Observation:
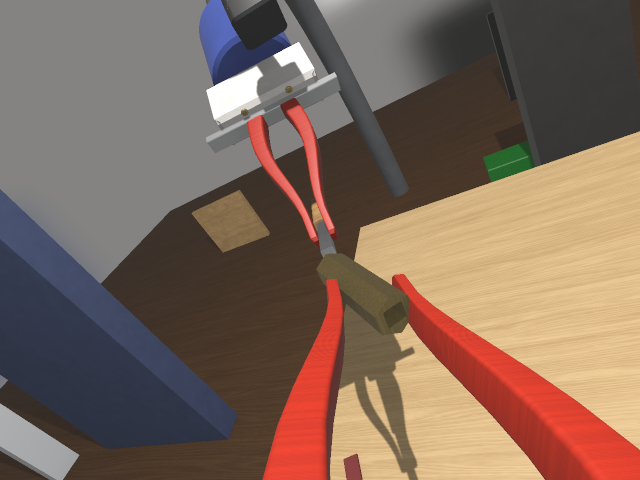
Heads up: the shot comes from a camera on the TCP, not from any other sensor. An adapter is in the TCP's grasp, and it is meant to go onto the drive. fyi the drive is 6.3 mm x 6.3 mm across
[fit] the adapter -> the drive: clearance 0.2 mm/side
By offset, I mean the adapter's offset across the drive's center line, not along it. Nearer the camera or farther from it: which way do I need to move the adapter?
Farther from it.

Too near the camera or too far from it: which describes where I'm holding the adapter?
Too near the camera.

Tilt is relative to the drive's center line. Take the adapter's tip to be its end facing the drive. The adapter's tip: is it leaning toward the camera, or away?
toward

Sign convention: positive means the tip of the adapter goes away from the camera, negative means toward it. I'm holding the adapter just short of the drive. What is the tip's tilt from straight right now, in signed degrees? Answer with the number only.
-7

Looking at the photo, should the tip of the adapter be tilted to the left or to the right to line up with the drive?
To the right.

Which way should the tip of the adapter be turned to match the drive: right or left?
Right
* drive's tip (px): (329, 254)
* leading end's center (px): (332, 268)
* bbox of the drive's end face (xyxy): [320, 245, 338, 262]
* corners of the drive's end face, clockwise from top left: (320, 251), (332, 245), (338, 257), (325, 262)
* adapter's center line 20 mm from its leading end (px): (357, 287)
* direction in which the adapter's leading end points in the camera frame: [-0.40, -0.27, 0.88]
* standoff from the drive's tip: 0.0299 m
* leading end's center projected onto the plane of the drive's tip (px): (327, 247)
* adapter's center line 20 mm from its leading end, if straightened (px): (336, 287)
